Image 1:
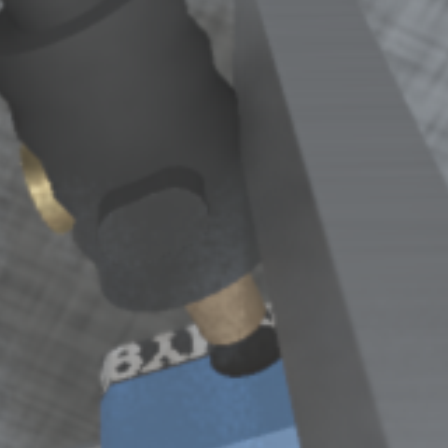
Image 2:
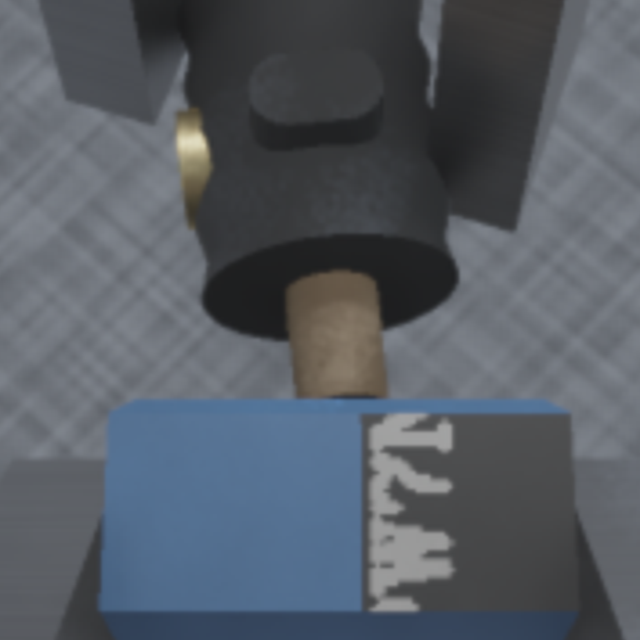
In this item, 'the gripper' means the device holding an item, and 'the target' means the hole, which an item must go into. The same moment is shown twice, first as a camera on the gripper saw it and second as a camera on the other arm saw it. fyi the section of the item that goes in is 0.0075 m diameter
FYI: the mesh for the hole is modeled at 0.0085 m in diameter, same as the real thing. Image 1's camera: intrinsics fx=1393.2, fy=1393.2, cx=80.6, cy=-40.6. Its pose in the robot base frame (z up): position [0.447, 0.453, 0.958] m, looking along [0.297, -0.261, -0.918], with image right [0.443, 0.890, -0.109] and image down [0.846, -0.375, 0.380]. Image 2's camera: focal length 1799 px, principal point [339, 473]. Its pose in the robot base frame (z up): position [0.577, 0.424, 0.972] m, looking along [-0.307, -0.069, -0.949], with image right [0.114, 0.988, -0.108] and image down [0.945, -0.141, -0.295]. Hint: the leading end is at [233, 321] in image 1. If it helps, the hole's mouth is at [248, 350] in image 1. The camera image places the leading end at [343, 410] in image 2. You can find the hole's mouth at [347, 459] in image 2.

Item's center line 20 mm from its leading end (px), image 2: [319, 185]
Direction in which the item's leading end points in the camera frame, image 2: [0.10, 0.95, -0.31]
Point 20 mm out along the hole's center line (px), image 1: [188, 190]
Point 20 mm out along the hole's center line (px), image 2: [347, 229]
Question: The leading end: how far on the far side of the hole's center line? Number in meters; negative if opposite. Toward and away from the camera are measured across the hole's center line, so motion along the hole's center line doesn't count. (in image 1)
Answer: -0.0002
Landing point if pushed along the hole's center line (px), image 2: [343, 458]
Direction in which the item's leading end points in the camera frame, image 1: [0.43, 0.85, 0.30]
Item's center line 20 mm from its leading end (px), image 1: [153, 165]
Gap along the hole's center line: 0.0041 m
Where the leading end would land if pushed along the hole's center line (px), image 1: [245, 352]
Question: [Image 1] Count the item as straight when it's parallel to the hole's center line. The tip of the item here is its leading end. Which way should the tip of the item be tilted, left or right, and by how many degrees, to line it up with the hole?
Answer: Left, 6 degrees
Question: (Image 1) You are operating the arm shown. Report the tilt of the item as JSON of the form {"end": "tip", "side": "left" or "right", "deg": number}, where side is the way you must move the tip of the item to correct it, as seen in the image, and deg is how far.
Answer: {"end": "tip", "side": "left", "deg": 6}
